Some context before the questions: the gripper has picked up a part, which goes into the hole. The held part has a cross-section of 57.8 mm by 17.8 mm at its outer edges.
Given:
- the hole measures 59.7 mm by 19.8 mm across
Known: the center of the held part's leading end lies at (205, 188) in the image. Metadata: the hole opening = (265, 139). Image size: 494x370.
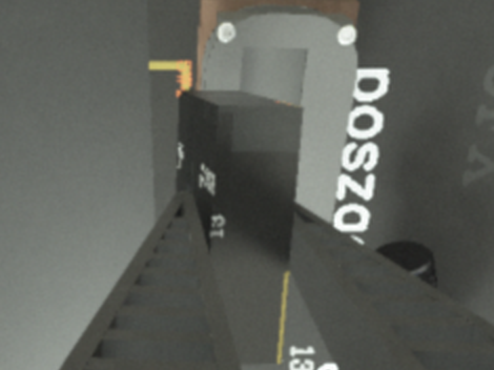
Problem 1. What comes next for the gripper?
Swing the part's tail end 10° to the left and 12° further from the camera, pivoting on its leading end. Move the part 21.9 mm to the right. Then push it straight in.
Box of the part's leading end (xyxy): [172, 89, 240, 279]
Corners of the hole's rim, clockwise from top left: (243, 47), (308, 48), (284, 220), (227, 219)
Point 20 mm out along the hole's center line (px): (275, 164)
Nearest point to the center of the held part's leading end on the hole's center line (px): (277, 168)
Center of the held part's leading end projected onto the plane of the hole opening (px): (200, 157)
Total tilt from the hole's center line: 15°
